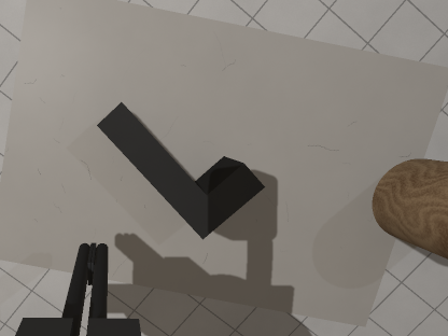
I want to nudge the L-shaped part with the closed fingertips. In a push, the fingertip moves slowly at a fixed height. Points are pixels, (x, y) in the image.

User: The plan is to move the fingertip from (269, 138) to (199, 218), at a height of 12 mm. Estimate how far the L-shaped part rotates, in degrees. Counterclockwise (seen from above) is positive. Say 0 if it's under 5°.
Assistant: -38
